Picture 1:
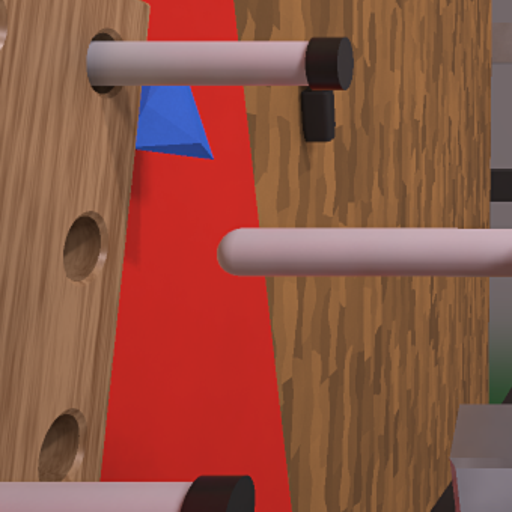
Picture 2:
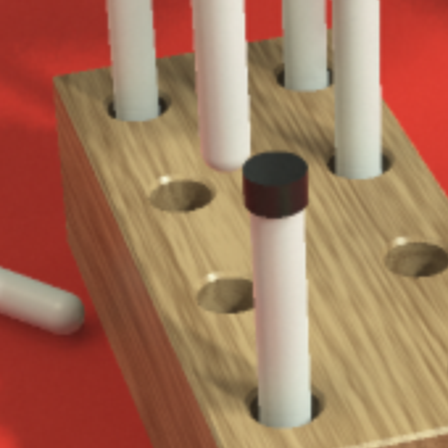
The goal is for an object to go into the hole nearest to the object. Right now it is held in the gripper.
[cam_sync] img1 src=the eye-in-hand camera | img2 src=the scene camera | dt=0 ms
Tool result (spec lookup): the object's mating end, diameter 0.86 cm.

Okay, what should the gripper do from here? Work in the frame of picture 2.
It's lined up and straight, so slide it straight in.
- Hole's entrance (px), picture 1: (86, 248)
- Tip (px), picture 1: (219, 251)
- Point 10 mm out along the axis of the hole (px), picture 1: (141, 248)
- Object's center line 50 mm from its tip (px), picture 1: (491, 252)
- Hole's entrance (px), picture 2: (229, 291)
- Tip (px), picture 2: (226, 169)
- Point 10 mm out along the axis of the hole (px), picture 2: (227, 244)
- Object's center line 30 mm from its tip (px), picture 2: (218, 13)
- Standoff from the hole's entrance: 24.9 mm
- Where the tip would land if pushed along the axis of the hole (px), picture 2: (233, 289)
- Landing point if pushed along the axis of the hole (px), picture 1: (83, 251)
